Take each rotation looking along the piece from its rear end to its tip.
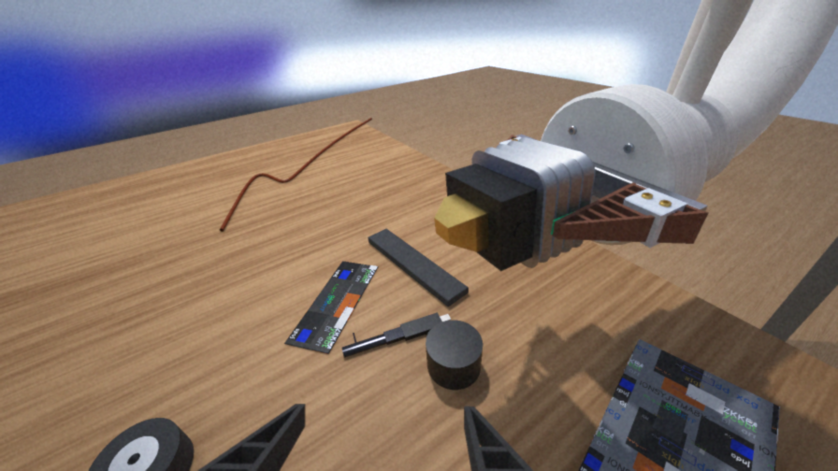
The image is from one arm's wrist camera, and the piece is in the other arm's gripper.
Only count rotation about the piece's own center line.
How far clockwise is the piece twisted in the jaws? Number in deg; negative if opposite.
5
